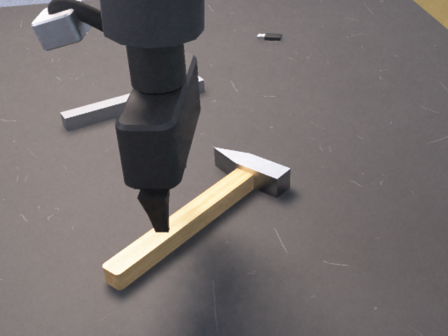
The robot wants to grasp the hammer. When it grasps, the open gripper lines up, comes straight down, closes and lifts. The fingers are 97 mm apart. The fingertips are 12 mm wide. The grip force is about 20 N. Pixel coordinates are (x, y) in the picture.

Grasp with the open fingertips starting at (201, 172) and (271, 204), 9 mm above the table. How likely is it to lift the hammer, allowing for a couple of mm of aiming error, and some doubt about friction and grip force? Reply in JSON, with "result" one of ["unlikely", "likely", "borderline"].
{"result": "likely"}
